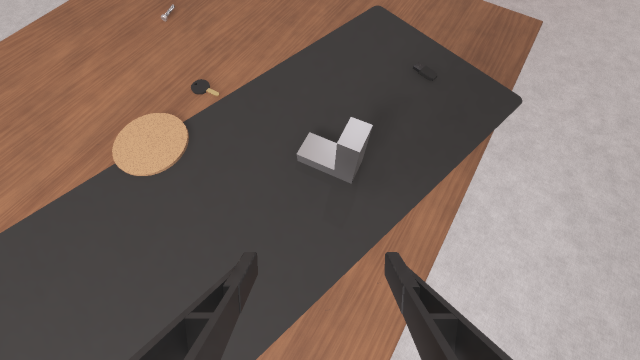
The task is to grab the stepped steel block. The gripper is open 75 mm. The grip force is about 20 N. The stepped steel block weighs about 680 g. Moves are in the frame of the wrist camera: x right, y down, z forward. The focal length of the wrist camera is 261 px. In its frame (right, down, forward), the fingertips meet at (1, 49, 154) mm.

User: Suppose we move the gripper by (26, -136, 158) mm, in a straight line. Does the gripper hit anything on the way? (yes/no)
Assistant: no
